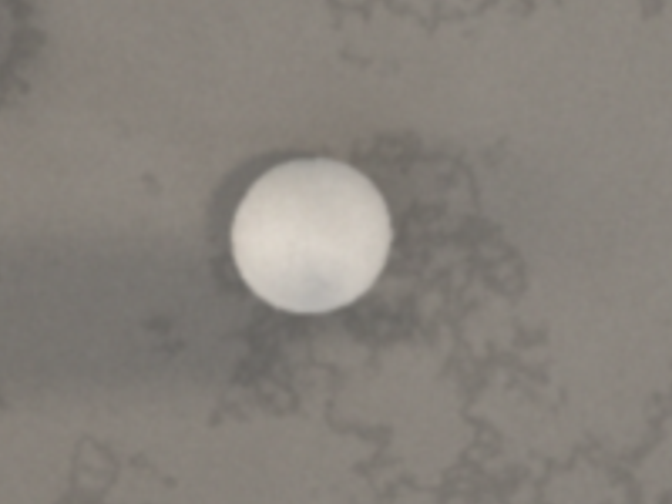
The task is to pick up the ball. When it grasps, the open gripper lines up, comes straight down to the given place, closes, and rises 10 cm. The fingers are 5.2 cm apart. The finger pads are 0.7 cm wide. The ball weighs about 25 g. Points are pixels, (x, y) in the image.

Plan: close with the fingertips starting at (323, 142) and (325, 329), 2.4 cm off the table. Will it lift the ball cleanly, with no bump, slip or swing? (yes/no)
yes
